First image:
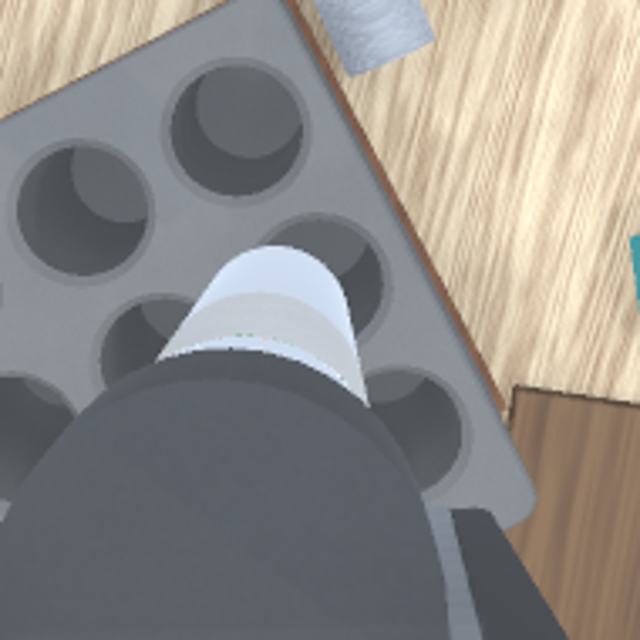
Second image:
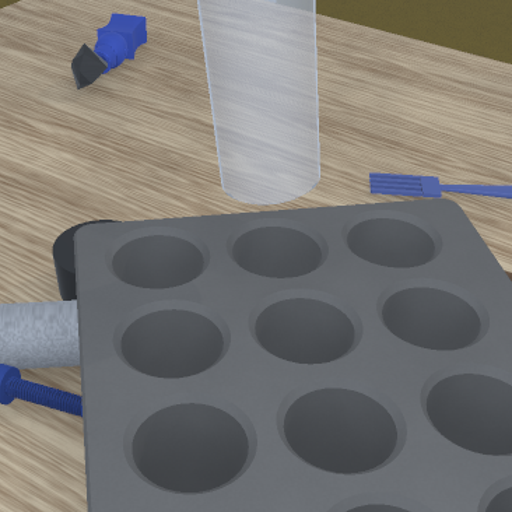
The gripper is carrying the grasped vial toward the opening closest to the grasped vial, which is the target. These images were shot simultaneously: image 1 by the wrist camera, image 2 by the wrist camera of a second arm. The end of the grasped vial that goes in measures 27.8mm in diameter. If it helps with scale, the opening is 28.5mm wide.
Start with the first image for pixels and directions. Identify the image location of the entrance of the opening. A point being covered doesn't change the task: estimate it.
[318, 286]
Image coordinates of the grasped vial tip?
[275, 319]
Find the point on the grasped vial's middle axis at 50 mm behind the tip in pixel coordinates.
[262, 382]
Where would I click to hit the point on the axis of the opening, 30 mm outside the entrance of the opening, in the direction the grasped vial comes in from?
[320, 333]
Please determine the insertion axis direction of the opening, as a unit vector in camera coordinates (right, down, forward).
[0.01, -0.08, 1.00]
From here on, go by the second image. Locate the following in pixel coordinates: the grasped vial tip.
[270, 181]
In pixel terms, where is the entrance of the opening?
[277, 246]
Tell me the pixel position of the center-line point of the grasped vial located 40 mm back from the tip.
[258, 30]
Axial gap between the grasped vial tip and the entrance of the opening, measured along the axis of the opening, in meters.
0.0269 m
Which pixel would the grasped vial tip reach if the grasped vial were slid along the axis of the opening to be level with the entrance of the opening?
[265, 260]
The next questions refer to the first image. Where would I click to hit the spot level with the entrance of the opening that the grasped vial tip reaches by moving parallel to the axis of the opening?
[278, 279]
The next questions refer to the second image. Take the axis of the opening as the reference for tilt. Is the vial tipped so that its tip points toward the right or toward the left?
Its tip points toward the right.
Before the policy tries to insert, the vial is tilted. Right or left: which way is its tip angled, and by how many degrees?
Right, 8 degrees
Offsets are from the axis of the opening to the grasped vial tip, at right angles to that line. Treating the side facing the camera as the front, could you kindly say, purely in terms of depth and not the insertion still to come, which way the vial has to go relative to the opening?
Toward the back
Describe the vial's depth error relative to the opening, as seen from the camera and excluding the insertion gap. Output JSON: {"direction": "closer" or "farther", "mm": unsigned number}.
{"direction": "closer", "mm": 7.9}
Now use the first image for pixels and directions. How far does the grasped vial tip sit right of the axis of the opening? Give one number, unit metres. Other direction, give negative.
-0.0085
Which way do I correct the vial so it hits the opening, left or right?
right
